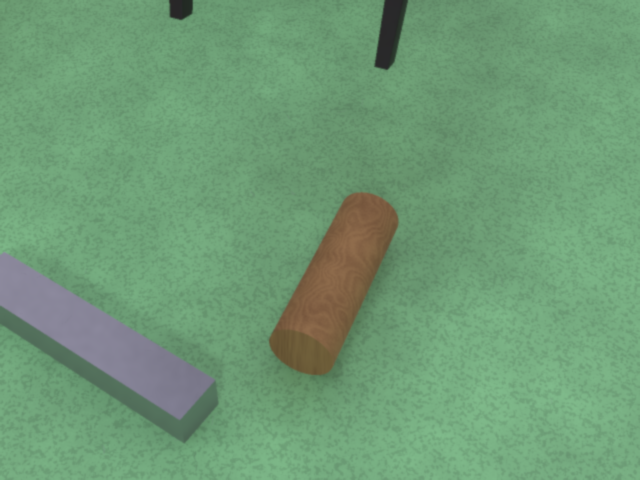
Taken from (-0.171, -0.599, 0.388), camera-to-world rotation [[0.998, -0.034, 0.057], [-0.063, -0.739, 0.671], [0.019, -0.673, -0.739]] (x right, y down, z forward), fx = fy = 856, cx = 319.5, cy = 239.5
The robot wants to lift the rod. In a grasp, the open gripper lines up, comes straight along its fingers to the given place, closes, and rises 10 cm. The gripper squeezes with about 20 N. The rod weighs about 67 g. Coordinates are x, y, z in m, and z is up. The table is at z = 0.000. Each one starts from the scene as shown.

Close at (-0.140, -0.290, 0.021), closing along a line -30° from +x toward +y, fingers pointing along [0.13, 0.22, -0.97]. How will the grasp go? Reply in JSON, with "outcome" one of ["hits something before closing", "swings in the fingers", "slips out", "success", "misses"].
{"outcome": "success"}

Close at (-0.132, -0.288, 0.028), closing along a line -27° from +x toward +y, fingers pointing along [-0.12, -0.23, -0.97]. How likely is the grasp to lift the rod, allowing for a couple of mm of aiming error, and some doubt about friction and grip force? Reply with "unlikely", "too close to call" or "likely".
too close to call

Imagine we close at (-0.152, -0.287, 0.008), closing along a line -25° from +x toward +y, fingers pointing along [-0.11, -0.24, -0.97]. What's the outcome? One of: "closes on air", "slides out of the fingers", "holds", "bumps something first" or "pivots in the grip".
holds

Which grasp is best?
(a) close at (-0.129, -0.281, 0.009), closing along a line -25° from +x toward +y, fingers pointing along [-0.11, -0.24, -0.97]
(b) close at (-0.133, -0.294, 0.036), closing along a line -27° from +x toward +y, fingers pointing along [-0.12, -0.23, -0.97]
(a)

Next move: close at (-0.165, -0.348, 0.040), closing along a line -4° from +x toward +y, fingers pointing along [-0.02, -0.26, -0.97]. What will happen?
The fingers miss it, and close on air.

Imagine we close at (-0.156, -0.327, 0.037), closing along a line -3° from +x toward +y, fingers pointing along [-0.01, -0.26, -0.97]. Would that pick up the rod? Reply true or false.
false
